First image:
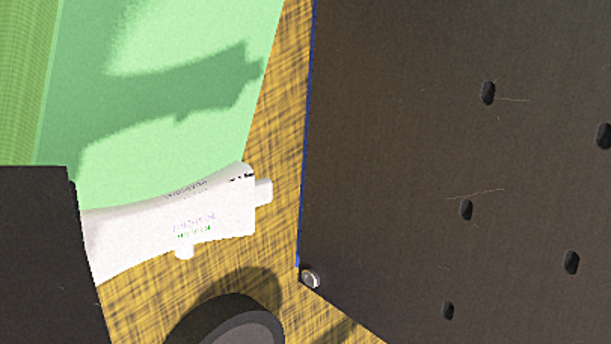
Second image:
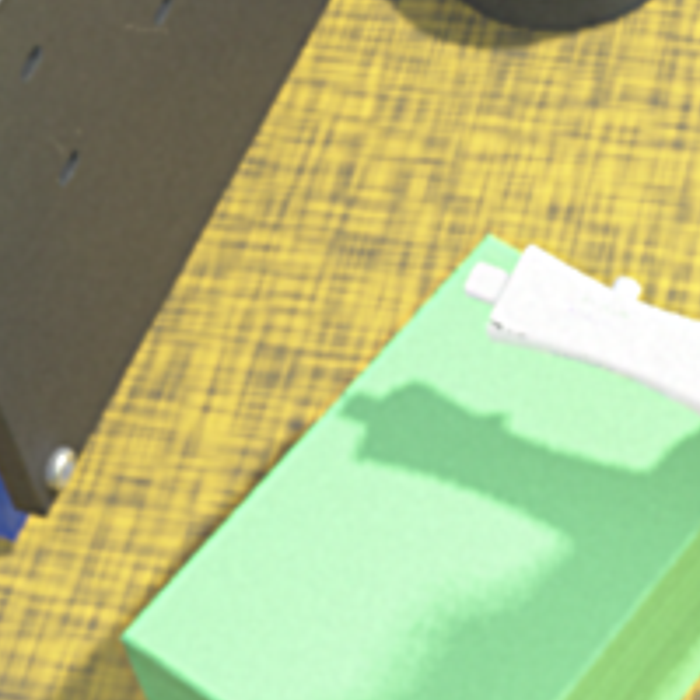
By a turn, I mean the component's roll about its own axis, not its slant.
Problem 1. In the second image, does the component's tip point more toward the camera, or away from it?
away

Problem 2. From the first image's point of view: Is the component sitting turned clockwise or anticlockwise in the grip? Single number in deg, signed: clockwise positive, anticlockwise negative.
-10.7
